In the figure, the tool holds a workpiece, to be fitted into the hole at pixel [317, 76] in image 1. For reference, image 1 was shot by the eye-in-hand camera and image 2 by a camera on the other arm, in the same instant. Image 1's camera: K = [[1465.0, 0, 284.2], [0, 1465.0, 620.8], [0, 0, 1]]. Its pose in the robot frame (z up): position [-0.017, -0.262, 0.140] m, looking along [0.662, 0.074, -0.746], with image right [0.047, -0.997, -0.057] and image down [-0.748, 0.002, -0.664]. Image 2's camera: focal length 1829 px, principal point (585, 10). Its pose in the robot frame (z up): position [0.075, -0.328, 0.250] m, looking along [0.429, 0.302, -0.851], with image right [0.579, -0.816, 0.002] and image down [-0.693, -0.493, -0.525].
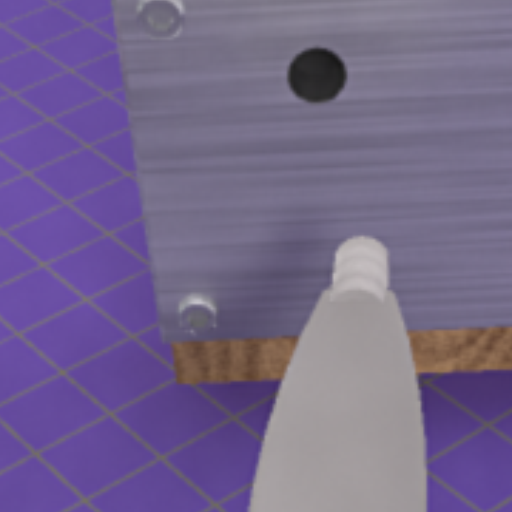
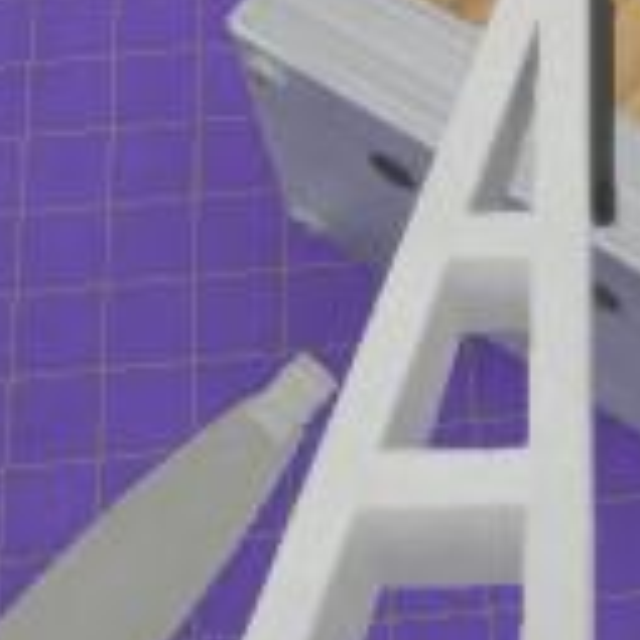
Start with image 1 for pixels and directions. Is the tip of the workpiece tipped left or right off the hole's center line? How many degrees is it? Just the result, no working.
Right, 5°

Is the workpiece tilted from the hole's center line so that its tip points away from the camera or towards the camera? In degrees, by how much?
0°

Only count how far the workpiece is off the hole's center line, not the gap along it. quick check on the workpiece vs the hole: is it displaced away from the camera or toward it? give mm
away from the camera, 9.8 mm

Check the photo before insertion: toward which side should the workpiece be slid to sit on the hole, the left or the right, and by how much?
The left, 4.1 mm

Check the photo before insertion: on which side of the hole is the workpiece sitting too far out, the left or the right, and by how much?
The right, 4.1 mm
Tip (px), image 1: (362, 258)
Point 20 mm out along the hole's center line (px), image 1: (319, 170)
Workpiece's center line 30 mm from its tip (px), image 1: (344, 443)
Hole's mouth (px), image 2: (392, 171)
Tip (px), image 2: (318, 369)
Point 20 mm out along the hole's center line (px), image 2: (288, 305)
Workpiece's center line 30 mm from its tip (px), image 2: (134, 575)
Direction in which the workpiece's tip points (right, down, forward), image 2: [0.62, -0.67, 0.41]
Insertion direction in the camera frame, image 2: [0.54, -0.72, 0.44]
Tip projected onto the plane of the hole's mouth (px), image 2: (427, 224)
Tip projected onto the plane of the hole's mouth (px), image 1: (356, 151)

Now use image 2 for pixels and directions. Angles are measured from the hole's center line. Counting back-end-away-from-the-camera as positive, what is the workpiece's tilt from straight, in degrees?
2 degrees

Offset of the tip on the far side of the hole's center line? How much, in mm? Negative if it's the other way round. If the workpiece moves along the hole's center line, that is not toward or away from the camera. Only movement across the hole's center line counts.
7.8
